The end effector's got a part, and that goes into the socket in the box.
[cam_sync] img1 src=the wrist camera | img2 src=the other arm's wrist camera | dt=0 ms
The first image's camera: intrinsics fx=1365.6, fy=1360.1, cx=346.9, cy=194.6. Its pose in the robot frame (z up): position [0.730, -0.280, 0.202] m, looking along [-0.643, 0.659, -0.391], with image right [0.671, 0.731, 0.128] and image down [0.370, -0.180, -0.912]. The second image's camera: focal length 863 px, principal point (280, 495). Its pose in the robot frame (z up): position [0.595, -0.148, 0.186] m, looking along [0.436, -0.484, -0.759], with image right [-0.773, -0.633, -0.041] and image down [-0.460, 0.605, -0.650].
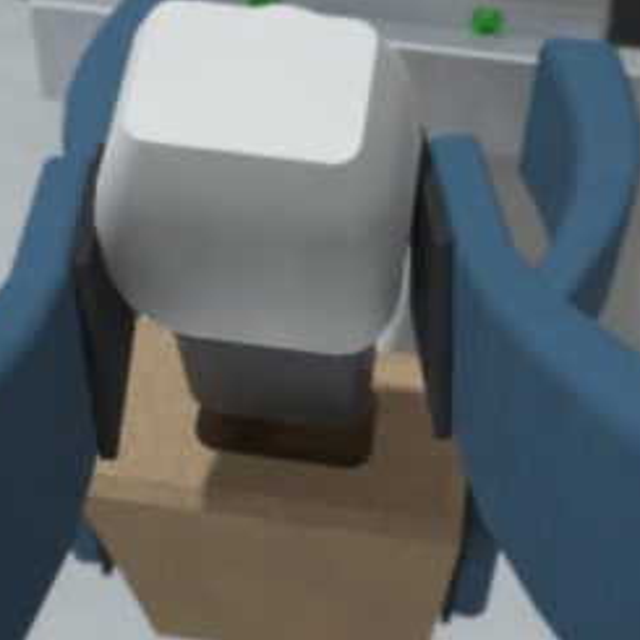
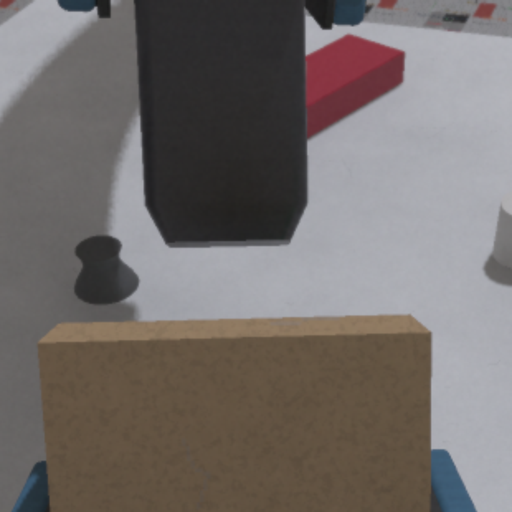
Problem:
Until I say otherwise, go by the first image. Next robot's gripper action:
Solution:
It's lined up and straight, so slide it straight in.
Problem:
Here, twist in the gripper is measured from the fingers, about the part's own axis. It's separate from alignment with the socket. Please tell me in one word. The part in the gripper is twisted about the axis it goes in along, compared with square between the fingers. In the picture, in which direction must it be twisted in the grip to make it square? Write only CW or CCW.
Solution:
CCW
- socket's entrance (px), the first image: (287, 416)
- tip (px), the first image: (284, 389)
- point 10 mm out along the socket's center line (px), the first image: (283, 379)
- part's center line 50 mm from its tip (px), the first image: (254, 101)
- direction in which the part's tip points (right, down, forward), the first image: [0.00, 0.48, 0.88]
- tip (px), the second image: (228, 244)
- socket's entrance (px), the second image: (231, 319)
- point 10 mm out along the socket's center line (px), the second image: (227, 220)
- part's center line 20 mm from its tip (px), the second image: (221, 35)
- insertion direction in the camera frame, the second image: [0.03, 0.98, 0.19]
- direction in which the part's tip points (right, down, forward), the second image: [0.02, 0.98, 0.19]
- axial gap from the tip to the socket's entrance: 0.77 cm
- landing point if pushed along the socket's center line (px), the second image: (231, 319)
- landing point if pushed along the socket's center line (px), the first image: (286, 417)
